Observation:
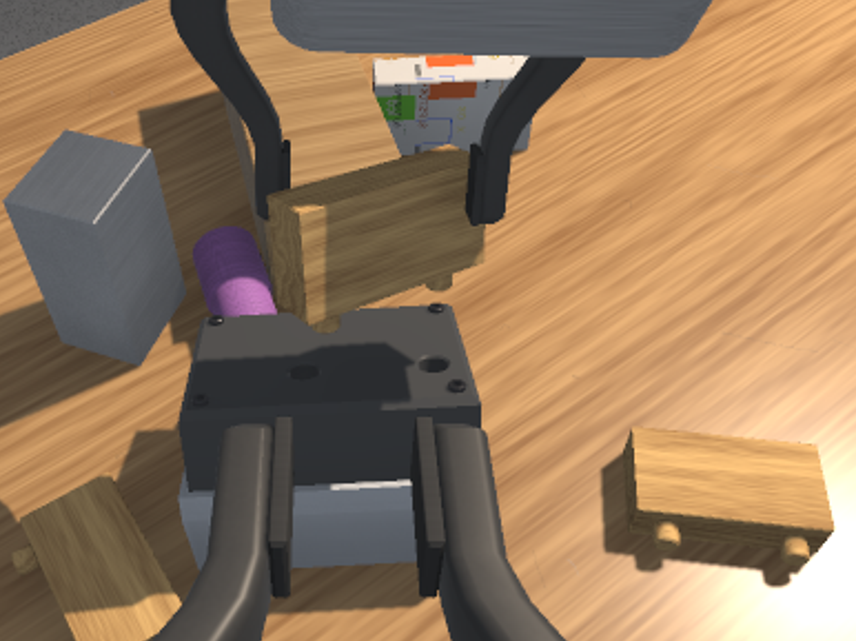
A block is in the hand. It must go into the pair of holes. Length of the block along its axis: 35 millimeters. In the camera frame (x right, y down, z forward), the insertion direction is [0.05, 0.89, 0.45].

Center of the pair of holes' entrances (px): (368, 367)
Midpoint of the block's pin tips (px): (384, 306)
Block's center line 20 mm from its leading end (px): (382, 234)
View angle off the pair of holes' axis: 59°
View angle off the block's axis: 61°
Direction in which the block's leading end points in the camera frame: [0.06, 0.88, 0.48]

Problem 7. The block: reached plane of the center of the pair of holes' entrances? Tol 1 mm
No
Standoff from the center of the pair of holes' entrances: 22 mm
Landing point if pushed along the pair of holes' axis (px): (386, 379)

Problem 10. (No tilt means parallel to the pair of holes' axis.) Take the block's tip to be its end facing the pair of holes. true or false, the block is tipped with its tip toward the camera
false

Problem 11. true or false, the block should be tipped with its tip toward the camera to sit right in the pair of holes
true

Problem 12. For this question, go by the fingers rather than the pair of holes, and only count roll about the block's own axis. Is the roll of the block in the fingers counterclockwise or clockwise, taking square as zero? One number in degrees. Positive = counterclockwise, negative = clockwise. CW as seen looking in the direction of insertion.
32

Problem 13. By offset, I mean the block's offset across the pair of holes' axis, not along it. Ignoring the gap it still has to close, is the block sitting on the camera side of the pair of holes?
Yes

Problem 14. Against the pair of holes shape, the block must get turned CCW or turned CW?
CW

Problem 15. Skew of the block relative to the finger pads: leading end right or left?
Right

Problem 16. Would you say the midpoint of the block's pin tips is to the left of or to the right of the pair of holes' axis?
Right

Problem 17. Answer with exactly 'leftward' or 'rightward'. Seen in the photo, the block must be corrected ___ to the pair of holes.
leftward
